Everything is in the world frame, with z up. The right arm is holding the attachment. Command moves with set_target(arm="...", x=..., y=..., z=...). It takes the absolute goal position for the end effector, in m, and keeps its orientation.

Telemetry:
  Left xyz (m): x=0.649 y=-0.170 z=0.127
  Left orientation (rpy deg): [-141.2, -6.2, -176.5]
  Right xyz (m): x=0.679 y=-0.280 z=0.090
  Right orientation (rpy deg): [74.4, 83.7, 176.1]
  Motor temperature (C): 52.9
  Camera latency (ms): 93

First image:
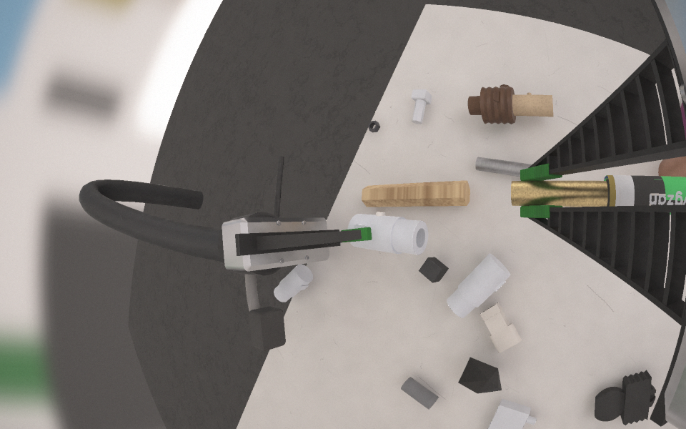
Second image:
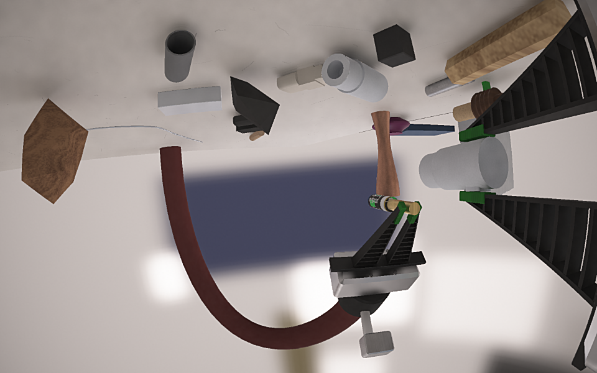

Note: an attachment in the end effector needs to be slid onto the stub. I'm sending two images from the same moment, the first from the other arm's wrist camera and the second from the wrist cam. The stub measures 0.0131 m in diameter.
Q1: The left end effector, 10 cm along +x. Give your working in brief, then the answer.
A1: Now at x=0.649 y=-0.170 z=0.127
Move by x=0.100 y=0.000 z=0.000
x: 0.649 + 0.100 = 0.749
y: -0.170 + 0.000 = -0.170
z: 0.127 + 0.000 = 0.127
Final answer: set_target(arm="left", x=0.749, y=-0.170, z=0.127)
